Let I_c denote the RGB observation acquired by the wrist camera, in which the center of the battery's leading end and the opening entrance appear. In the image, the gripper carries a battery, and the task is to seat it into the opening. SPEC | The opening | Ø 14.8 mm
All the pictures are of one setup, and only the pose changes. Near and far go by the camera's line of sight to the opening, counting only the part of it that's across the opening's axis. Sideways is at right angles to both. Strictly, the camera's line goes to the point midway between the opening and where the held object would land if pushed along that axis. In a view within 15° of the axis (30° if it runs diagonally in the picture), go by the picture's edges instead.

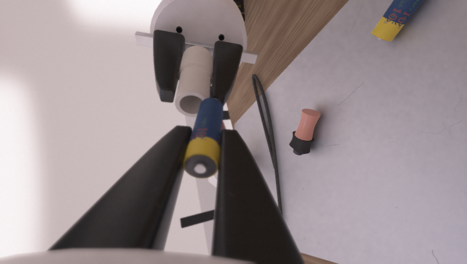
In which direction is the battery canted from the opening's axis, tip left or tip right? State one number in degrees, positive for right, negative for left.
5.1
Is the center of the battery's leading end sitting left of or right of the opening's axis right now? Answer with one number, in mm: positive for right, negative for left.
11.9
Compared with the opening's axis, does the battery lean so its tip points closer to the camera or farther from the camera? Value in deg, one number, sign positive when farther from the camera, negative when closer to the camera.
12.3
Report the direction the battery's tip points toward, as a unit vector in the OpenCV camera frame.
[0.00, -0.57, 0.82]

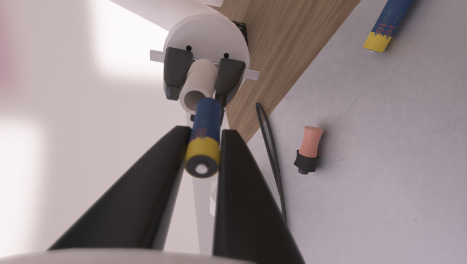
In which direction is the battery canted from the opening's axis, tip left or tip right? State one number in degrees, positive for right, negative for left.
-1.3
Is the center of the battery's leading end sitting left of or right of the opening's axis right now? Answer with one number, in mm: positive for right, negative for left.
8.9
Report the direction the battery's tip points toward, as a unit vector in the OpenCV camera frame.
[-0.04, -0.58, 0.81]

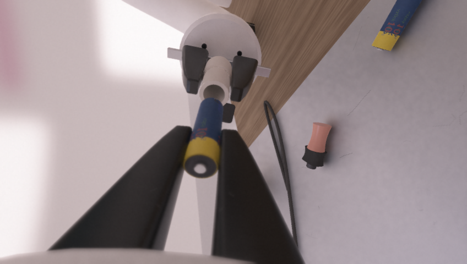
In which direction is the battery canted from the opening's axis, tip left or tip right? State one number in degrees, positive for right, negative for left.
0.0
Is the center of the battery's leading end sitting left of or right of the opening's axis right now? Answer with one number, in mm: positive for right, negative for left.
0.0
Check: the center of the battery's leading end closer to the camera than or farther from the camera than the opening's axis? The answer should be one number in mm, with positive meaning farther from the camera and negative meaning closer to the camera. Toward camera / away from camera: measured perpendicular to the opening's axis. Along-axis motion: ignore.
0.0
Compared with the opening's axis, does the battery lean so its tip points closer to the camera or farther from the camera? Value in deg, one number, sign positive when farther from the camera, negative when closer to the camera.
0.0
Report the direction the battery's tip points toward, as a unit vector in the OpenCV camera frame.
[0.00, -0.57, 0.82]

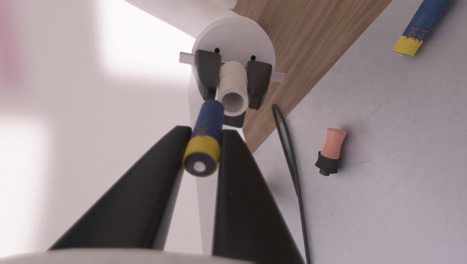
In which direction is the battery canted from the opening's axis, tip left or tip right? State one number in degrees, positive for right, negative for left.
1.2
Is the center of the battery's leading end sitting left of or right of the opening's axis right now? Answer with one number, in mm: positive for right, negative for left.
-12.0
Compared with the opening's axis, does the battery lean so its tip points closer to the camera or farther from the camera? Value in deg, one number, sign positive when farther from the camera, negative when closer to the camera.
2.5
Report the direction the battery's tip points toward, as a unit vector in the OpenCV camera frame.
[0.02, -0.54, 0.84]

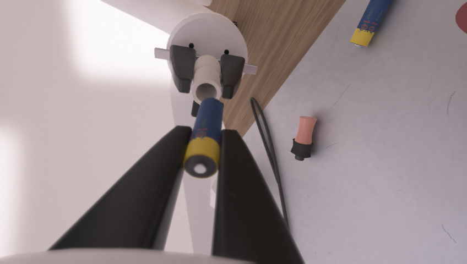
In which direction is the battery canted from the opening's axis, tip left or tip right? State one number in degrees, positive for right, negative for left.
5.2
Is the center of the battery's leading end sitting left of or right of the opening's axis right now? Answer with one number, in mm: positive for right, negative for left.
3.5
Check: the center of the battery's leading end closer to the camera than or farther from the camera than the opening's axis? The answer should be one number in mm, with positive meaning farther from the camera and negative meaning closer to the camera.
-1.1
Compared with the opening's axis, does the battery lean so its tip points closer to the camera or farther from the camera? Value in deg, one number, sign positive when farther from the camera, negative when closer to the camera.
0.0
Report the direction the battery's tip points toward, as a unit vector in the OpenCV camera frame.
[0.00, -0.57, 0.82]

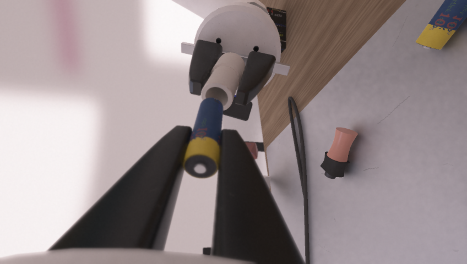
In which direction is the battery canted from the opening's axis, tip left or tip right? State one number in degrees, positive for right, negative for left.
-7.0
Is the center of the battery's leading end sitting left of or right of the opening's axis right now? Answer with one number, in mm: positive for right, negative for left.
-0.1
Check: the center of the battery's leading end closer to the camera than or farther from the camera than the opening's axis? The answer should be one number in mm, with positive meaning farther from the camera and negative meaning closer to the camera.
1.7
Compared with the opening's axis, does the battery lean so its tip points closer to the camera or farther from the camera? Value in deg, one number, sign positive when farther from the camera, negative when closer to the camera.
7.3
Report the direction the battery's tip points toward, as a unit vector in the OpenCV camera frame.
[0.00, -0.57, 0.82]

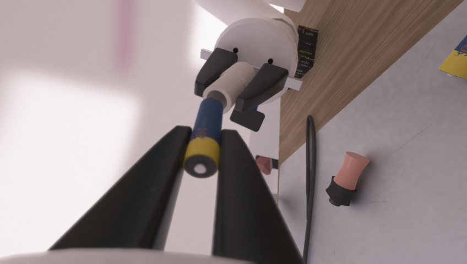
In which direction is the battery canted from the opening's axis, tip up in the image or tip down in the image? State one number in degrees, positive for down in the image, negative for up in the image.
-15.7
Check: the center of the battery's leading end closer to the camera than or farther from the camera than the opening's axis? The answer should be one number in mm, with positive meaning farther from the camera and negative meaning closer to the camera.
-2.7
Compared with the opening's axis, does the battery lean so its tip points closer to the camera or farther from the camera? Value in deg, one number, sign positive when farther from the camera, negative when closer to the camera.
13.8
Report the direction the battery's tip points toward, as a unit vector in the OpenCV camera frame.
[0.00, -0.57, 0.82]

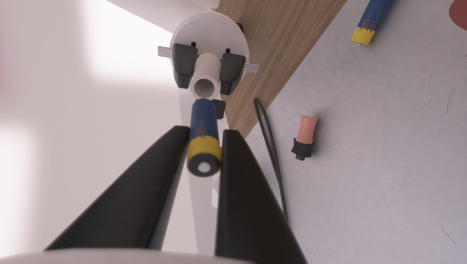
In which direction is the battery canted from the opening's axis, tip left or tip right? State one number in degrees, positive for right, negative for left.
-4.2
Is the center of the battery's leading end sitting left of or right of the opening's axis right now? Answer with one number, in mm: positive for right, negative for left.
1.8
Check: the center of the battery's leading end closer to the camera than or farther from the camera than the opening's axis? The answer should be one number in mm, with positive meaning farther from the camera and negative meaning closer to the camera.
0.9
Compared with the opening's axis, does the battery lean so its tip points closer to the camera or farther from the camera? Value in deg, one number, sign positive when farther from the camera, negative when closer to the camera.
1.7
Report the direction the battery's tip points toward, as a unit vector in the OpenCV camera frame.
[-0.13, -0.55, 0.82]
